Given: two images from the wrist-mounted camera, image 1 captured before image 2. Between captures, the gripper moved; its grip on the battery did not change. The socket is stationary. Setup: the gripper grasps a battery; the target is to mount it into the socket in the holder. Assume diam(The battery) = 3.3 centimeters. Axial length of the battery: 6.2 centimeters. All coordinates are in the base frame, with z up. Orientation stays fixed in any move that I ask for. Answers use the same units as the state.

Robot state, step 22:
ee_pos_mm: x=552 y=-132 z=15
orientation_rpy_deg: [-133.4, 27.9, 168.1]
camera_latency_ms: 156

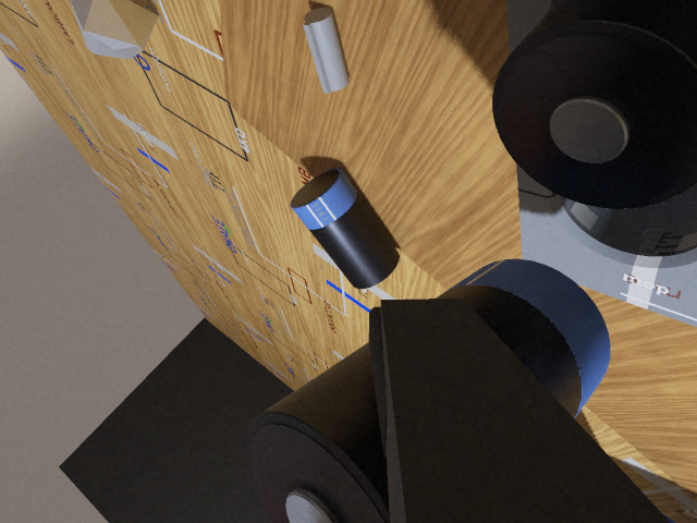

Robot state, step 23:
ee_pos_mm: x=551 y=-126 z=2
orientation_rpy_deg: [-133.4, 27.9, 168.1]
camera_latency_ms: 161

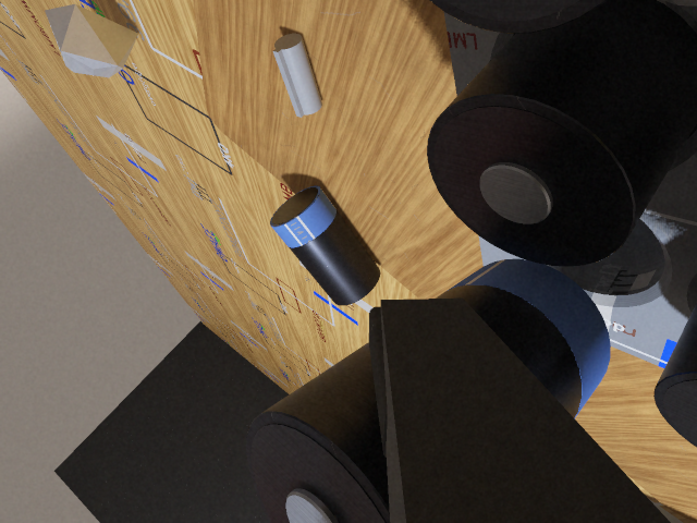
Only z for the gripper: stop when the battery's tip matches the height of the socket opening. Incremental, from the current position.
x=0 y=0 z=-25
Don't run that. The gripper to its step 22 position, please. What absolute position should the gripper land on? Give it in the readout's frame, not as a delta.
x=552 y=-132 z=15
